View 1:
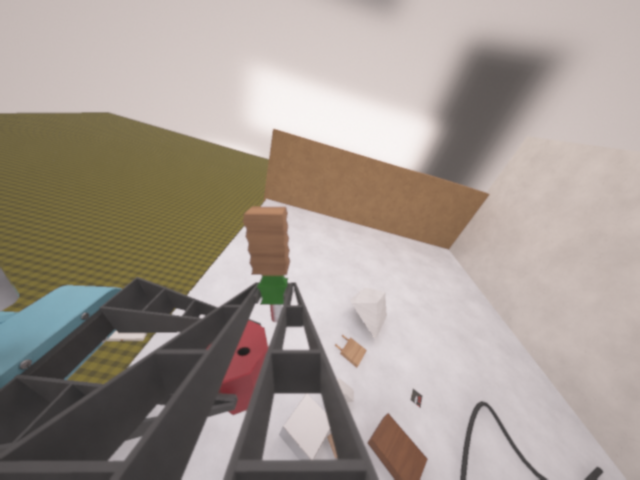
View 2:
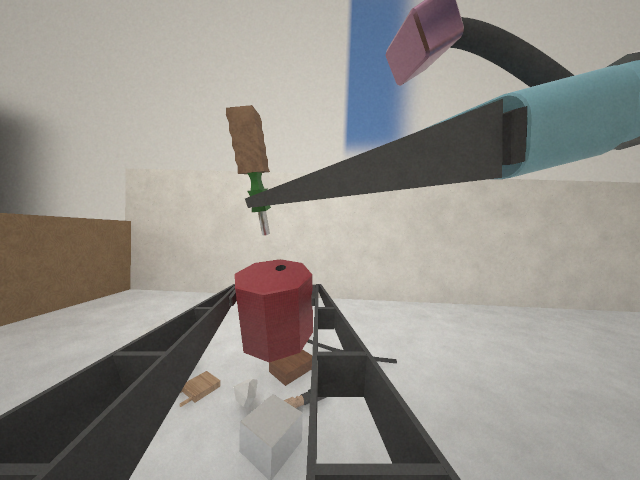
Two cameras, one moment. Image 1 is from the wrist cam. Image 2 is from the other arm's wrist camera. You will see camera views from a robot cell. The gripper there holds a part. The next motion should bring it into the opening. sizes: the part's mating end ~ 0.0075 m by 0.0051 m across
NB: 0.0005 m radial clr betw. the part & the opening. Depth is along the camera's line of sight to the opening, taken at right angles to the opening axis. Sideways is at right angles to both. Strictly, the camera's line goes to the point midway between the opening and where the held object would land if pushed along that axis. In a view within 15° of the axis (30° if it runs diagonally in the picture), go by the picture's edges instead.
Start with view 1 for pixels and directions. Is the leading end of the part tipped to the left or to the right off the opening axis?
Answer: Left
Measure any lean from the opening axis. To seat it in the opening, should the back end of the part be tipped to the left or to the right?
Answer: left
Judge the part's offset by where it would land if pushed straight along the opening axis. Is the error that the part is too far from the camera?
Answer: Yes
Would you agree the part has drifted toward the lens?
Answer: No
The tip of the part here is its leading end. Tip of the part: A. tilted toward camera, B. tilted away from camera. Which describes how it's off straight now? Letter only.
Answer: A
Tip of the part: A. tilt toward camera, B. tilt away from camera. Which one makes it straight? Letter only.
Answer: B
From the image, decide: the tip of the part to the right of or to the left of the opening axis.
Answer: Right
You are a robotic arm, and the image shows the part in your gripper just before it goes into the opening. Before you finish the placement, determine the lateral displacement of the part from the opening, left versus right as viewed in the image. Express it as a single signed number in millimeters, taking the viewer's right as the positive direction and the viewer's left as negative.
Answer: +23 mm
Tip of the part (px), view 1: (277, 319)
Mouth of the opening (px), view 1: (243, 351)
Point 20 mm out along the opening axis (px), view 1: (237, 330)
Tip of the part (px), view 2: (266, 234)
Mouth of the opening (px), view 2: (280, 267)
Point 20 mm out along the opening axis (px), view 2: (278, 234)
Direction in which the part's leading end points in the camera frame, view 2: [0.10, 0.95, 0.28]
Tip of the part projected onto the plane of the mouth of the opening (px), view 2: (267, 255)
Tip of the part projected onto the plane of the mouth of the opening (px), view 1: (279, 334)
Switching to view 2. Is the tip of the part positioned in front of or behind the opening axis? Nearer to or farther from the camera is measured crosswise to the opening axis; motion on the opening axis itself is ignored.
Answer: Behind
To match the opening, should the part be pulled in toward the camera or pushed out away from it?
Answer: Pulled in
